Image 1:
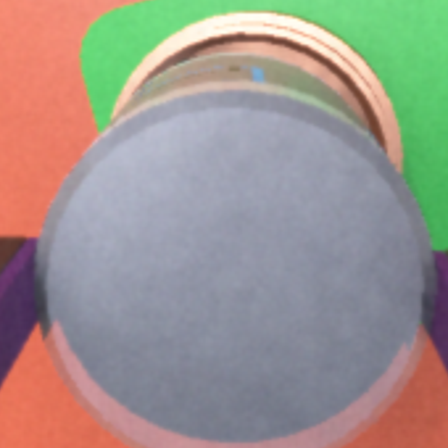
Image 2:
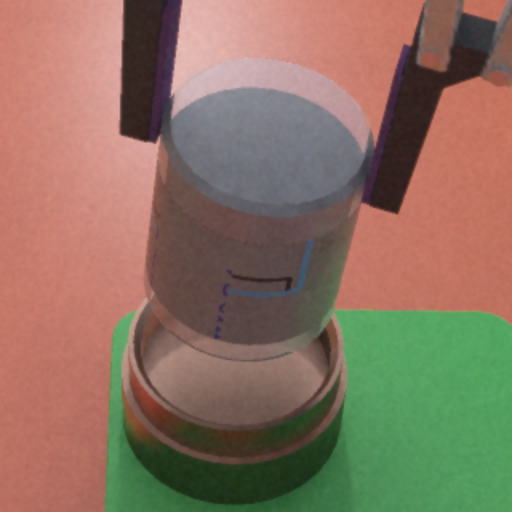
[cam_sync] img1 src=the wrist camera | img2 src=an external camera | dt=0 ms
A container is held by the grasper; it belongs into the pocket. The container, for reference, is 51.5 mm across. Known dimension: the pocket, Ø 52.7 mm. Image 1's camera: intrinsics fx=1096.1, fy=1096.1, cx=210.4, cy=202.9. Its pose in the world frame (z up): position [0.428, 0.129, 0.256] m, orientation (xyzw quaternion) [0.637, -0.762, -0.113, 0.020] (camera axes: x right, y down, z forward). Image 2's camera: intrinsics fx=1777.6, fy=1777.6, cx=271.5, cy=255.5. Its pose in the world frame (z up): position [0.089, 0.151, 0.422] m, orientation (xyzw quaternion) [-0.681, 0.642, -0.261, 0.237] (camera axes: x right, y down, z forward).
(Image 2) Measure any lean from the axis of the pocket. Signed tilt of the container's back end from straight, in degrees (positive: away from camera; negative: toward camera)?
-2°
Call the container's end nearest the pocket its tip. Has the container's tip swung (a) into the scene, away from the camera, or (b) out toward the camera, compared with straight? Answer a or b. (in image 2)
a
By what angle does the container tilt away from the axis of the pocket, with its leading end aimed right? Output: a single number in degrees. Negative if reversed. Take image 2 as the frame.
-5
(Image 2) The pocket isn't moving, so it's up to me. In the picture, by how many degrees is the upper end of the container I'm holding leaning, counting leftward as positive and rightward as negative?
-5°
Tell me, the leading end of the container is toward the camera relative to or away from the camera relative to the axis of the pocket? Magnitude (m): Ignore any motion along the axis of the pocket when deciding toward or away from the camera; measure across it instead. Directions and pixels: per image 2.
0.0003 m away
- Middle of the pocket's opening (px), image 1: (247, 173)
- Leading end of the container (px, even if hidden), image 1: (236, 194)
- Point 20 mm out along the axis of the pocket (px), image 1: (238, 192)
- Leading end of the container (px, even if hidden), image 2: (239, 287)
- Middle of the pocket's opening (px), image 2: (236, 342)
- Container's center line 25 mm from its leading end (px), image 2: (251, 226)
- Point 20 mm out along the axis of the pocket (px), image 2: (238, 296)
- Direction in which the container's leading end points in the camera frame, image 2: [-0.13, 0.63, 0.77]
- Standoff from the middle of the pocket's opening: 0.0233 m
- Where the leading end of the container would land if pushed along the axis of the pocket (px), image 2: (236, 341)
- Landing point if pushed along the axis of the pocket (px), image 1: (247, 172)
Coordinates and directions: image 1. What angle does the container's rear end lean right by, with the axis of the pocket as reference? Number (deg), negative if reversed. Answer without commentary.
5
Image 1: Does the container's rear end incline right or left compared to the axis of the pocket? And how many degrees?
5° right
